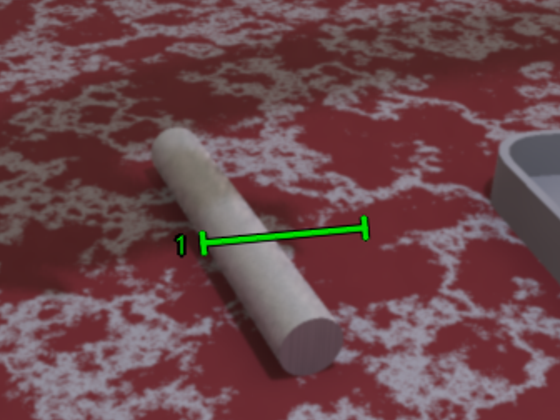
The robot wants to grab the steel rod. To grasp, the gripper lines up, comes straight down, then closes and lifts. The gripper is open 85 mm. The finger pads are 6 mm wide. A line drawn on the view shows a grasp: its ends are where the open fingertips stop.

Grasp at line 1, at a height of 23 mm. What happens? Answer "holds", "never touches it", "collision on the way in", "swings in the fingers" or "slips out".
slips out
